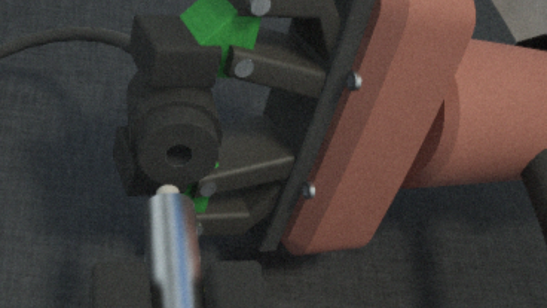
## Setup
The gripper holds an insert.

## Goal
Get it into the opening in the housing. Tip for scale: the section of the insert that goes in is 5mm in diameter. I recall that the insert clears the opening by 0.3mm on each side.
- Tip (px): (167, 192)
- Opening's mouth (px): (178, 155)
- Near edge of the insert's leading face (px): (166, 184)
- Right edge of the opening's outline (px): (192, 154)
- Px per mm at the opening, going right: 4.7
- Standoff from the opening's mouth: 3.2 mm
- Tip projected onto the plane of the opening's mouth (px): (166, 182)
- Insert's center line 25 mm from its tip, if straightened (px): (177, 281)
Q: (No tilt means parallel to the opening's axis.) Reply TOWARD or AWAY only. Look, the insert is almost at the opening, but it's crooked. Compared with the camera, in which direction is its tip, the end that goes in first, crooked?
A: TOWARD
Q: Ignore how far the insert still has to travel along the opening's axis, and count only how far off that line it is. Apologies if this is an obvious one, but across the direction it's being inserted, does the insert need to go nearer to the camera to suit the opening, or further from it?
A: nearer
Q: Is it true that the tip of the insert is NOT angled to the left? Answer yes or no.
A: yes
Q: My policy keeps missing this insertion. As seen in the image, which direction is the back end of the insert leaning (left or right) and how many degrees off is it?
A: Left, 2 degrees
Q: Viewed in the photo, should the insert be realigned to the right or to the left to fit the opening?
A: Right
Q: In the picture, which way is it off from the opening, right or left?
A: left
